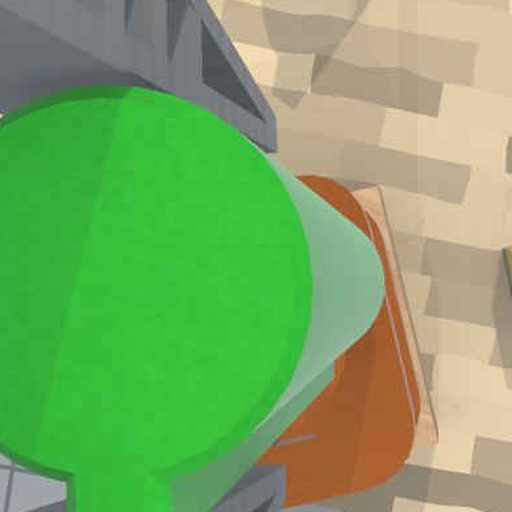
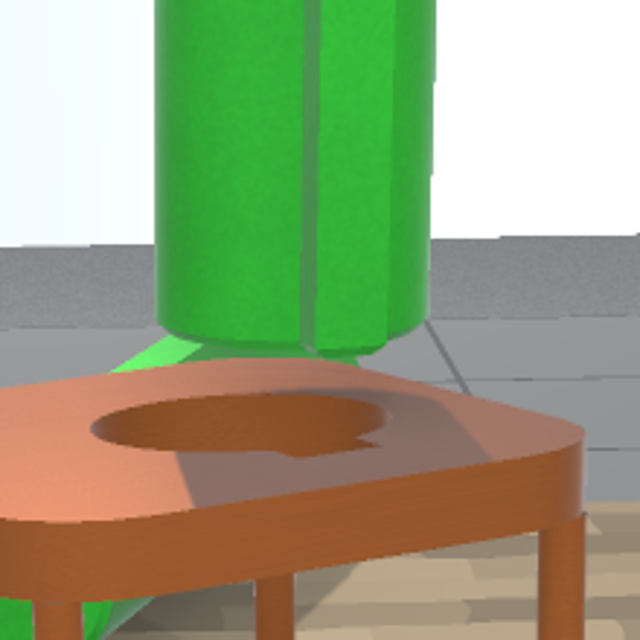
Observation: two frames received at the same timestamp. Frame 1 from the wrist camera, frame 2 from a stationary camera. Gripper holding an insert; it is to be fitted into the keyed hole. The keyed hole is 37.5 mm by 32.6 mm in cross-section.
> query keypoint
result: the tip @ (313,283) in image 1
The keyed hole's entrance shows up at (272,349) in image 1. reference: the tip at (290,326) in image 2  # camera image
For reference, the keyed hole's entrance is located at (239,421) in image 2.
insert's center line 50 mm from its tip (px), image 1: (273,284)
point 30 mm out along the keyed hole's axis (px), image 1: (241,357)
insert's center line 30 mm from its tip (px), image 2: (294,47)
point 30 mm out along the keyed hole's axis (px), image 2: (233,135)
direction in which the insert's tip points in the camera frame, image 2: [0.03, 0.92, 0.39]
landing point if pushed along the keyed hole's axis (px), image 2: (291,391)
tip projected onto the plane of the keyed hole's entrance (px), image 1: (318,284)
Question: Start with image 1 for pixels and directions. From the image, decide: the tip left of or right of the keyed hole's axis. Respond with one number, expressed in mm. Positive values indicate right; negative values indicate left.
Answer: +10.3
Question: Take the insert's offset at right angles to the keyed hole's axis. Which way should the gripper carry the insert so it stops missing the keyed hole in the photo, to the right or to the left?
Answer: It should carry it to the left.
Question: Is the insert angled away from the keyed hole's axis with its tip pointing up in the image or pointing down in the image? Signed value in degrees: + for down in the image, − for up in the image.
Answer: -1.5
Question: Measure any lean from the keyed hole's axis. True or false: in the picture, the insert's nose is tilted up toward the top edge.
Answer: True
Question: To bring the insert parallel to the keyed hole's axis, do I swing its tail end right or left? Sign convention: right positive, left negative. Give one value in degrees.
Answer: -1.4
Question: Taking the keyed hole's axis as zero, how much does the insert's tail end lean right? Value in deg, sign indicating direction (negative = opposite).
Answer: +1.4
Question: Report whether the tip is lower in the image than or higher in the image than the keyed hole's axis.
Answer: higher
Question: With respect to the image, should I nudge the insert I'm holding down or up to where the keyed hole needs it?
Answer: down
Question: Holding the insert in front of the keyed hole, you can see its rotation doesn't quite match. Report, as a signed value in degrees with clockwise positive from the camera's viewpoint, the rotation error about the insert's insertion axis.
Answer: +11.8 degrees
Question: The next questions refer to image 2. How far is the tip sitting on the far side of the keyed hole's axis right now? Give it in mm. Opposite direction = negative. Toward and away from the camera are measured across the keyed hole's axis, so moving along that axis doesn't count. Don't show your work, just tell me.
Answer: +16.7
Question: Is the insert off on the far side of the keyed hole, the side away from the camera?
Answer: Yes
